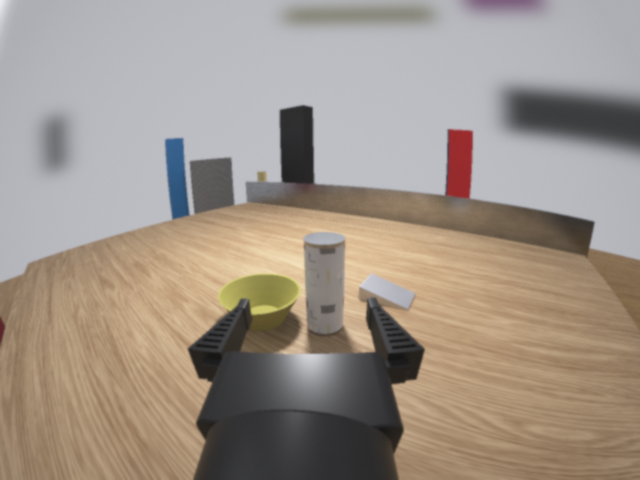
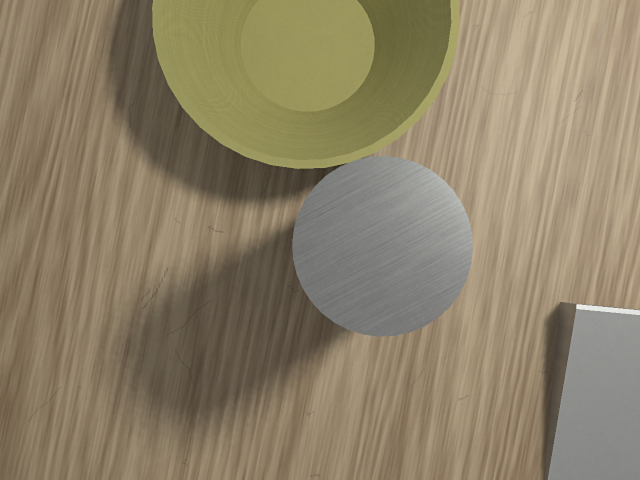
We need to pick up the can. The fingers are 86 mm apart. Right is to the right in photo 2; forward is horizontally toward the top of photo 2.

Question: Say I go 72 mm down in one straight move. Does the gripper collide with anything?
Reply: No
